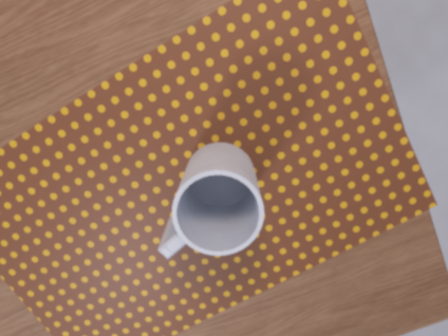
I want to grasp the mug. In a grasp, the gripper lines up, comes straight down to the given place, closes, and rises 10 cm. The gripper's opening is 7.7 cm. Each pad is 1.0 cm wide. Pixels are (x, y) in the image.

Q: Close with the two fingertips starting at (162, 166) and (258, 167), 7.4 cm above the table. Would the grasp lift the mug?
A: No.
